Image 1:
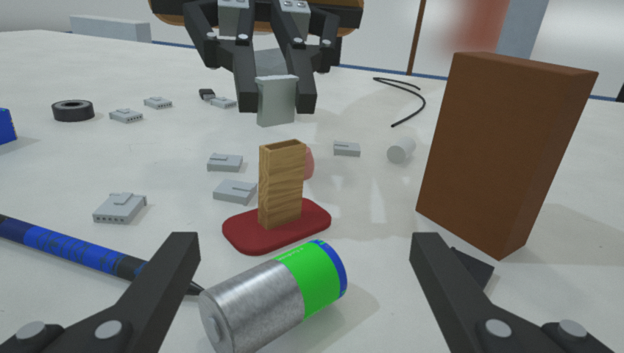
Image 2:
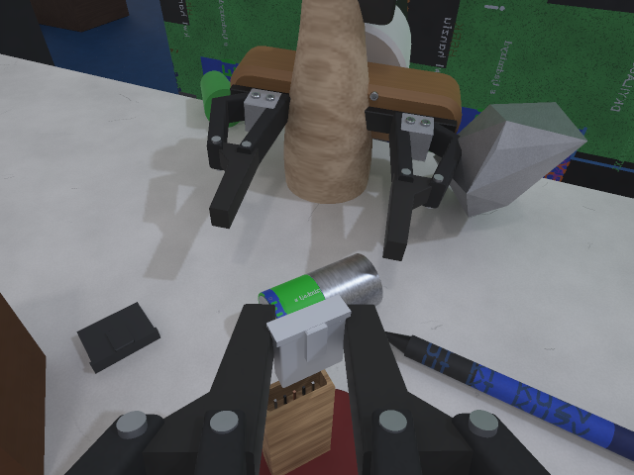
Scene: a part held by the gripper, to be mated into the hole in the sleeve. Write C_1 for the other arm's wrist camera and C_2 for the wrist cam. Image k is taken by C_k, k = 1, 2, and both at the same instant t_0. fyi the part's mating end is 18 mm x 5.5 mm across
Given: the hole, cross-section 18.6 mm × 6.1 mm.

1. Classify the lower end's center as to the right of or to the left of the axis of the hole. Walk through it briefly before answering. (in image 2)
Lower end at (309, 366), hole at (294, 388)
Gap along the axis ≈ 10.8 mm
Pushed straight in, it lands at (309, 387)
Its miss has a component of 14.7 px to the right
Scale that way ≈ 3.5 px/mm
Offset = 14.7 / 3.5 = 4.2 mm
Answer: right
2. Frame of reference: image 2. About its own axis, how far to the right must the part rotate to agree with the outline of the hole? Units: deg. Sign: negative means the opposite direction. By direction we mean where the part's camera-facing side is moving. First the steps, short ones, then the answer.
Across its lower end, its midline runs from (278, 380) to (338, 353)
Matched to the hole, that would run from (278, 380) to (338, 353)
So it's rolled about 0°
Answer: 0
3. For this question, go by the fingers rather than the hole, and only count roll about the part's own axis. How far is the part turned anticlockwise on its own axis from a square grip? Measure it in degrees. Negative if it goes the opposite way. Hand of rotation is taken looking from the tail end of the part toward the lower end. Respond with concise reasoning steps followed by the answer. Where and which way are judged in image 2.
Across its lower end, its midline runs from (278, 380) to (338, 353)
Square in the fingers, that would run from (275, 366) to (342, 366)
So it's rolled about 27° anticlockwise
Answer: 27
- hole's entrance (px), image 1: (283, 144)
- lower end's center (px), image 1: (275, 123)
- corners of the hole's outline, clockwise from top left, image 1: (263, 145), (295, 139), (302, 143), (270, 150)
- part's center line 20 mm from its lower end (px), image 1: (277, 80)
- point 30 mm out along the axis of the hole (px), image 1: (286, 82)
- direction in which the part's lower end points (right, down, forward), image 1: [-0.08, 0.89, 0.45]
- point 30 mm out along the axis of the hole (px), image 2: (291, 324)
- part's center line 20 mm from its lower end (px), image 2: (309, 320)
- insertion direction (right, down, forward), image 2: [-0.01, 0.75, 0.66]
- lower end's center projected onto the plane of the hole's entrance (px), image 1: (274, 144)
